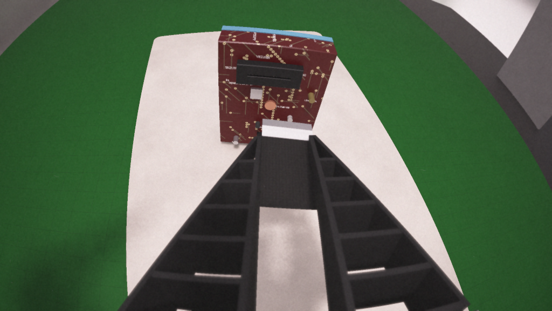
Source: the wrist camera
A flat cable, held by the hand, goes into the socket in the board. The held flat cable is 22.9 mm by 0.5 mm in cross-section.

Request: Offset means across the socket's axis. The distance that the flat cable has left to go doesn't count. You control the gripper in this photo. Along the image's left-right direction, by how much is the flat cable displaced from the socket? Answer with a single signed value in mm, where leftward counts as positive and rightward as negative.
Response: -8.5 mm

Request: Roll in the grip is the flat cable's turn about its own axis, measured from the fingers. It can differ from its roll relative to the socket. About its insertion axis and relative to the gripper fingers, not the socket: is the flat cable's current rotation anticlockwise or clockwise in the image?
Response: clockwise

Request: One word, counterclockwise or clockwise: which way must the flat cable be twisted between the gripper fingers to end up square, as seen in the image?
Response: counterclockwise

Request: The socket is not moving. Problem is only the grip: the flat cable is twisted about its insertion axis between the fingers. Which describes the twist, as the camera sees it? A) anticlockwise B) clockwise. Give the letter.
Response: B

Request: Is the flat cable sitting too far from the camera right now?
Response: Yes
